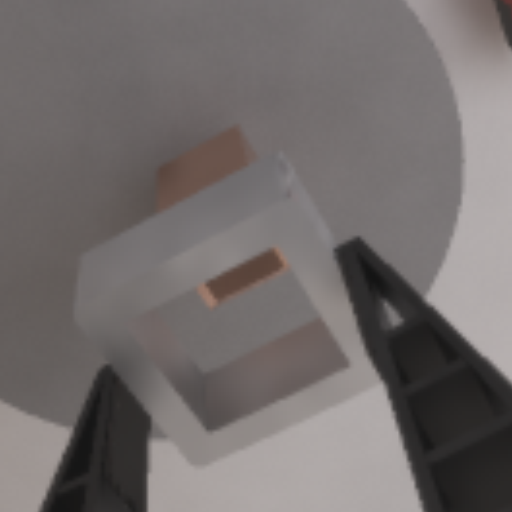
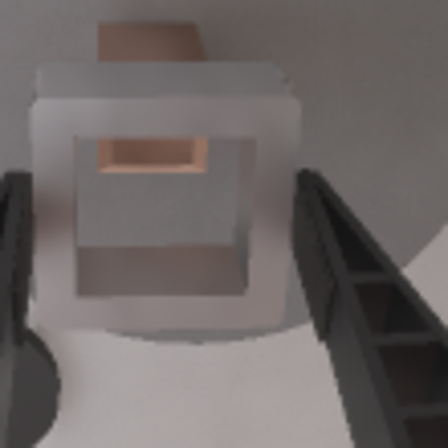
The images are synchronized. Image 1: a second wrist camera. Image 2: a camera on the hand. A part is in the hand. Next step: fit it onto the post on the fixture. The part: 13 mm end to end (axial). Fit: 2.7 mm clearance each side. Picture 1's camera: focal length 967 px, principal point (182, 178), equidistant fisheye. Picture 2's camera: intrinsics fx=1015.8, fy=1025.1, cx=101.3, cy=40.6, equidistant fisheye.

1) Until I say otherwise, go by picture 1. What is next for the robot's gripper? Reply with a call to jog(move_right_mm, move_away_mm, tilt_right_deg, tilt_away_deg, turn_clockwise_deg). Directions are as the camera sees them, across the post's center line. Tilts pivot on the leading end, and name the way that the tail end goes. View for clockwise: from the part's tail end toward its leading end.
jog(0.7, 1.7, 0, 0, 0)
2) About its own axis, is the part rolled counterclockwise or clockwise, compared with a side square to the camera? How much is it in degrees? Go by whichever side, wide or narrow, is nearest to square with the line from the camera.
Counterclockwise, 22°
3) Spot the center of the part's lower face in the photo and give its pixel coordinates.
(232, 289)
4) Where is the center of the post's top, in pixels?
(232, 256)
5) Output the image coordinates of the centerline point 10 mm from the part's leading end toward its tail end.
(238, 332)
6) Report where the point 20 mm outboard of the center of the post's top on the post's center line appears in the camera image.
(245, 335)
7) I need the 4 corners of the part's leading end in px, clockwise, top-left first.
(74, 257), (280, 147), (380, 318), (191, 410)
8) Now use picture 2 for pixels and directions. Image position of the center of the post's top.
(153, 127)
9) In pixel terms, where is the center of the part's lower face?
(158, 174)
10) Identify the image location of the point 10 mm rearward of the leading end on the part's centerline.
(162, 209)
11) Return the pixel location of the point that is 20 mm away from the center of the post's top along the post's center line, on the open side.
(161, 190)
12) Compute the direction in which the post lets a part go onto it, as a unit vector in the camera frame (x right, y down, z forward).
[0.00, -0.30, 0.95]
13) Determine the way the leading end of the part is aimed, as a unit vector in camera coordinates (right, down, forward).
[-0.01, -0.30, 0.95]
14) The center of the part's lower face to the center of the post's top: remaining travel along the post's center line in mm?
11 mm
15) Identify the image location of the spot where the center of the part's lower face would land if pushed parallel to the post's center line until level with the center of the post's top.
(153, 139)
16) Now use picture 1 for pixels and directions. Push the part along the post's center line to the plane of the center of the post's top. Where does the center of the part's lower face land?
(225, 247)
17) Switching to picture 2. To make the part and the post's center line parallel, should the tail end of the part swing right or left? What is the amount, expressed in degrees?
0°
